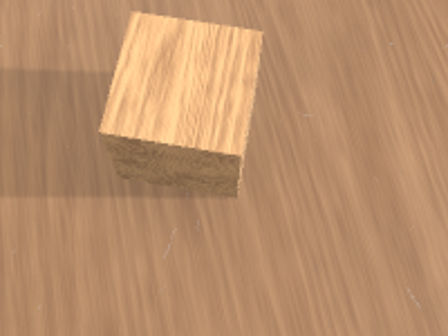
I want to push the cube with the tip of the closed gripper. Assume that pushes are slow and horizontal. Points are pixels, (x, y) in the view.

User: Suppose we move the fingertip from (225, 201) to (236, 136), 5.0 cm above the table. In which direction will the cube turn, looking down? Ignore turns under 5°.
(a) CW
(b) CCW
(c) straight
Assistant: b
